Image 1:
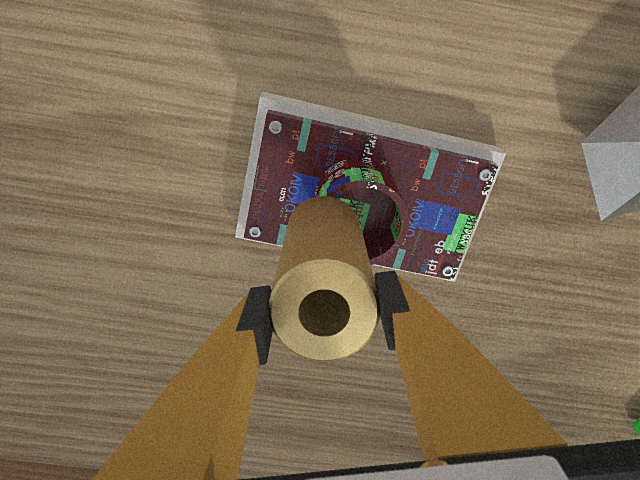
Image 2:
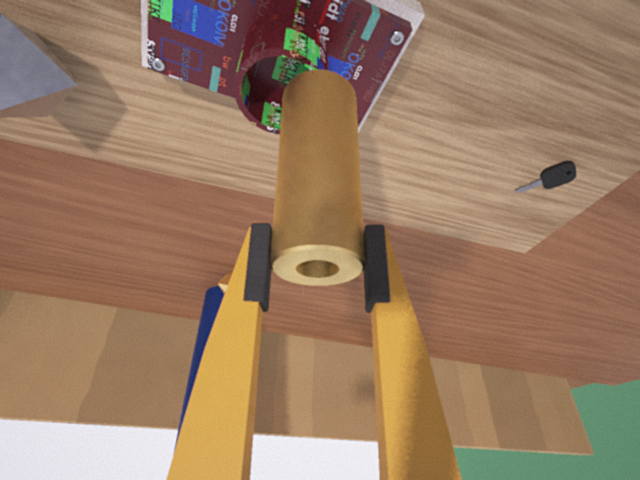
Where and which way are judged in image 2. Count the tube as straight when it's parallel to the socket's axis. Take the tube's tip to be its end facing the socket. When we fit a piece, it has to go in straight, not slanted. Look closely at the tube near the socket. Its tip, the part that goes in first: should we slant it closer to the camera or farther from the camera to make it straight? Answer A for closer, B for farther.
B

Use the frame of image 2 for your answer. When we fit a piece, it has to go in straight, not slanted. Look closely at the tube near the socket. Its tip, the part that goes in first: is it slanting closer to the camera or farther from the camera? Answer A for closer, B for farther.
A

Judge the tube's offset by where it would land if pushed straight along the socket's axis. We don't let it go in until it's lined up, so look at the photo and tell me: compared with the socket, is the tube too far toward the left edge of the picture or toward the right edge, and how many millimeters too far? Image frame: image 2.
Toward the right edge, 17.2 mm
